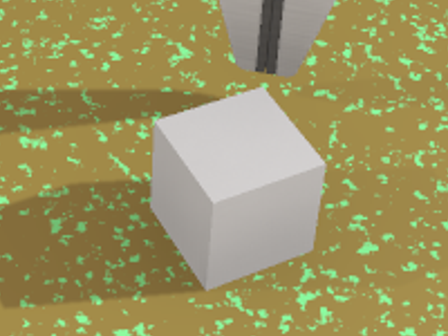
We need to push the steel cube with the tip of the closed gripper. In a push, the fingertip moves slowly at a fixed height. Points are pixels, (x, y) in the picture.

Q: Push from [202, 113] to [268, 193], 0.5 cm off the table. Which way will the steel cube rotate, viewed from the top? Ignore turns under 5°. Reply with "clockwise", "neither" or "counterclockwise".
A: clockwise
